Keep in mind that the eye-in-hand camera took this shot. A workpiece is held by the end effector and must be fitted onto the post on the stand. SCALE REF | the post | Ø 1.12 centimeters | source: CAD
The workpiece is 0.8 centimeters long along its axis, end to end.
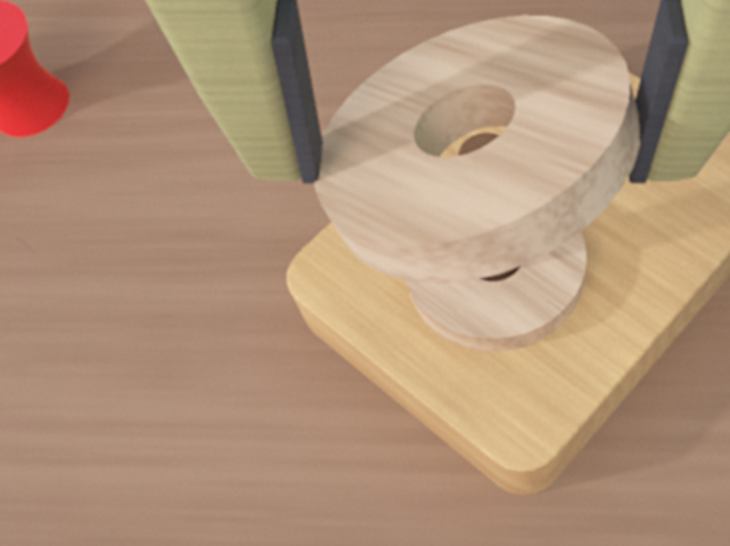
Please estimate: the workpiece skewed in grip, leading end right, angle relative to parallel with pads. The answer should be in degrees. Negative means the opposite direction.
+20
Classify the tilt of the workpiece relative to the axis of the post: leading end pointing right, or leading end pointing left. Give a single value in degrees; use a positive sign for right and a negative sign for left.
+14
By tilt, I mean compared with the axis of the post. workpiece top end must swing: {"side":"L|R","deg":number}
{"side":"R","deg":14}
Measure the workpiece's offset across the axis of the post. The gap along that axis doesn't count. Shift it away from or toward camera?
Away
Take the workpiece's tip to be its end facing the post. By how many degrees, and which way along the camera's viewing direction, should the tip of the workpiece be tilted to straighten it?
14° away from the camera
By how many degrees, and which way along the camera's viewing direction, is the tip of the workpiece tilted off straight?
14° toward the camera
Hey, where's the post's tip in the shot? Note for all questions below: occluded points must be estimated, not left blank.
(484, 151)
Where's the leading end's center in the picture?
(481, 161)
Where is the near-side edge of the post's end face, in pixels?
(486, 169)
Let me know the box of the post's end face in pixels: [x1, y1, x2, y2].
[462, 133, 507, 169]
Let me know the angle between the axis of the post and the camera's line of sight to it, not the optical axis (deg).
37°
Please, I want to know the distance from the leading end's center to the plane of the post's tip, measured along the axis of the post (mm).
45.0 mm
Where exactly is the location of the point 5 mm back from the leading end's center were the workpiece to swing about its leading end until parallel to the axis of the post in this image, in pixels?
(479, 139)
